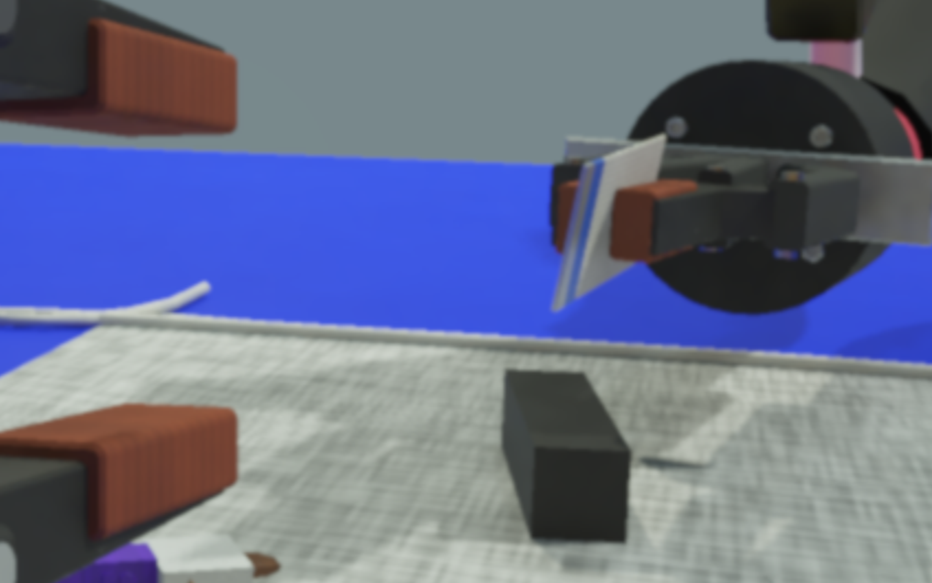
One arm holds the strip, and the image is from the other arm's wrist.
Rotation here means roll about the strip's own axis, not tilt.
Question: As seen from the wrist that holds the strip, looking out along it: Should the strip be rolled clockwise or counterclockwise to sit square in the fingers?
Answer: Clockwise
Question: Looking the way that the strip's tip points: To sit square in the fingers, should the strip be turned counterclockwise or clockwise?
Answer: Clockwise
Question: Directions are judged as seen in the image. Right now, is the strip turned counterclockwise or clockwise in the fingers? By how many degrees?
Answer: Clockwise, 10°
